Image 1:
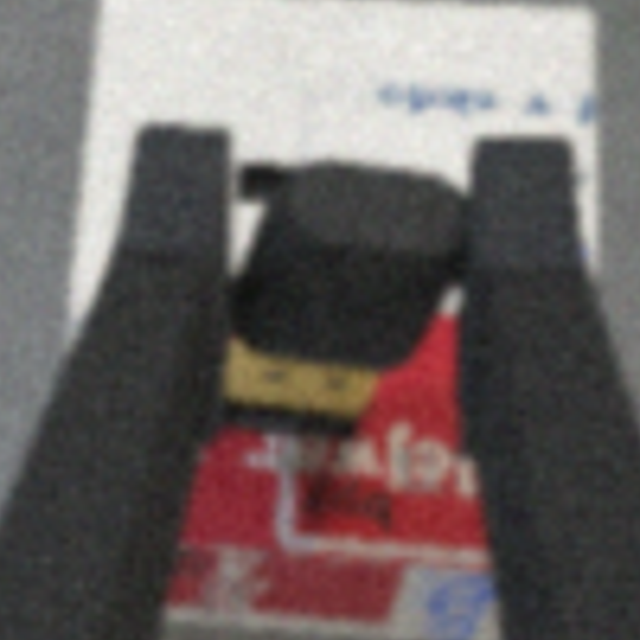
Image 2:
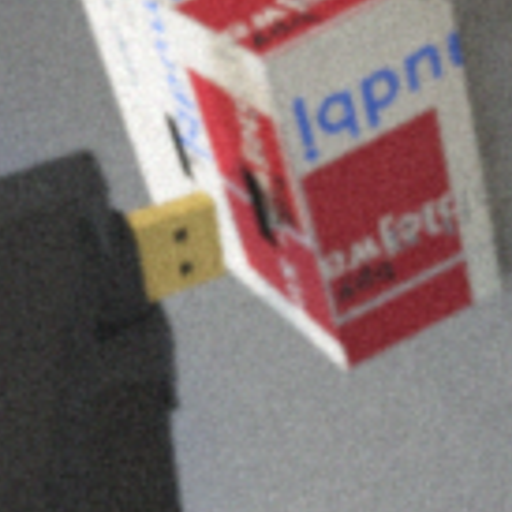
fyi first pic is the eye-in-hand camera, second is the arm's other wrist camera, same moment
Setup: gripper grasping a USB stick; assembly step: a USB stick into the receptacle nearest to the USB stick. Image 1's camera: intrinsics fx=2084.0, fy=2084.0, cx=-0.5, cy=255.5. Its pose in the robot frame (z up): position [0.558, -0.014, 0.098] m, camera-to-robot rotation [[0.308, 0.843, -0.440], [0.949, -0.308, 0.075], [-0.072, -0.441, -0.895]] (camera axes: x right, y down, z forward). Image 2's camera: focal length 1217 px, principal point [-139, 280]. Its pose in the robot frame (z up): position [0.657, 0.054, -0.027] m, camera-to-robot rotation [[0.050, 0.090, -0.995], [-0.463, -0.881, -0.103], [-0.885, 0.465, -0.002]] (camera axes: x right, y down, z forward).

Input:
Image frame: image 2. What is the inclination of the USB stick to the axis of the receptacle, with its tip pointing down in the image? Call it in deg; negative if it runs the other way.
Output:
+8
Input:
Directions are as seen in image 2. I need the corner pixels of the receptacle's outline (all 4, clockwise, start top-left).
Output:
[238, 164], [257, 177], [279, 250], [260, 236]
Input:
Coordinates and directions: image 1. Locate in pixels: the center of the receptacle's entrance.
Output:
[289, 411]
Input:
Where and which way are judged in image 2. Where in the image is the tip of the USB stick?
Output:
[215, 231]
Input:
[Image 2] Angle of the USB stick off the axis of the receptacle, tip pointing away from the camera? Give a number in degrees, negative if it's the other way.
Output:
+3
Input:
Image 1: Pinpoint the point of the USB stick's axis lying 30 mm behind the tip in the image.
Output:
[372, 220]
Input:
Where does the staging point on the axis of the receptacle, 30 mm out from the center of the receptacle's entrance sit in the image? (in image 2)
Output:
[64, 310]
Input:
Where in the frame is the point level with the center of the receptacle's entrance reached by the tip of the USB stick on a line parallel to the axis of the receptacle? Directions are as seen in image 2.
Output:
[259, 208]
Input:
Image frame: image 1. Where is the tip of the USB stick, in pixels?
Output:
[293, 383]
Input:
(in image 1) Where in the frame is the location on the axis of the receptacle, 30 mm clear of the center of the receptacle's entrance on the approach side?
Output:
[309, 268]
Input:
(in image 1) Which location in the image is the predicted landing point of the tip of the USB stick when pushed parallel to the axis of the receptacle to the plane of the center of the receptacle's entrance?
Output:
[289, 411]
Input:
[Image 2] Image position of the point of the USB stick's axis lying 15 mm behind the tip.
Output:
[112, 267]
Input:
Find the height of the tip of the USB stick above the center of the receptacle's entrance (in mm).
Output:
6.7 mm
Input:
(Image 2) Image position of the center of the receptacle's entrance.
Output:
[259, 207]
